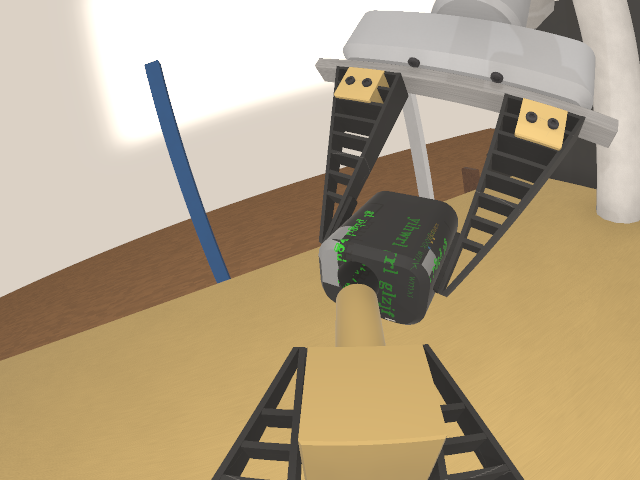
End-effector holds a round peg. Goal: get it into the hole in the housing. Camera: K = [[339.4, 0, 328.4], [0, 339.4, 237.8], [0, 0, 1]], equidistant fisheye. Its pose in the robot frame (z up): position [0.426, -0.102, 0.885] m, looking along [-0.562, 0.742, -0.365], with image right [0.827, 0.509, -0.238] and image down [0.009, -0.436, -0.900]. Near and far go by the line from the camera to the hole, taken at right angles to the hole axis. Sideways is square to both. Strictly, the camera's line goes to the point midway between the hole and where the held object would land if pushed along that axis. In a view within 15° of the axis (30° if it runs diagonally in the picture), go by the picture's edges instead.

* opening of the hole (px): (357, 281)
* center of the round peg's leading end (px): (356, 301)
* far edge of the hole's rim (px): (348, 293)
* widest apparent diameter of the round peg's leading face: 41 px
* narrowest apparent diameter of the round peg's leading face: 34 px
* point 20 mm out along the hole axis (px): (325, 321)
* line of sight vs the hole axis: 45°
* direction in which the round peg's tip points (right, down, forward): [0.02, -0.40, 0.91]
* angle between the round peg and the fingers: 14°
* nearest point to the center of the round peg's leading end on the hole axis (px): (349, 291)
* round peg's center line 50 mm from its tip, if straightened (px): (253, 431)
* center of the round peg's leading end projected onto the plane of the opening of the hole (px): (364, 291)
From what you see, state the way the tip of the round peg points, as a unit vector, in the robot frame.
[-0.50, 0.87, 0.02]
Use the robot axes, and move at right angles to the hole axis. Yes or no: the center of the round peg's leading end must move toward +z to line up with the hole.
yes
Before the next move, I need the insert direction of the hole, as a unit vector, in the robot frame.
[0.00, 1.00, 0.04]
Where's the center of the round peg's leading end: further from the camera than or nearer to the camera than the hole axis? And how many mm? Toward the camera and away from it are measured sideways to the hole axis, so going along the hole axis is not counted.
further, 1.8 mm
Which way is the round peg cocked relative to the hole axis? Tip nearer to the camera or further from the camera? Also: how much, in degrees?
further, 21°
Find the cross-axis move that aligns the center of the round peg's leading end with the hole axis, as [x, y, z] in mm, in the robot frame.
[-1.4, -0.1, 3.7]
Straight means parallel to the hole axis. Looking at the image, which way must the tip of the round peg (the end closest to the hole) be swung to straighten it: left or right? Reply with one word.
right
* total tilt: 30°
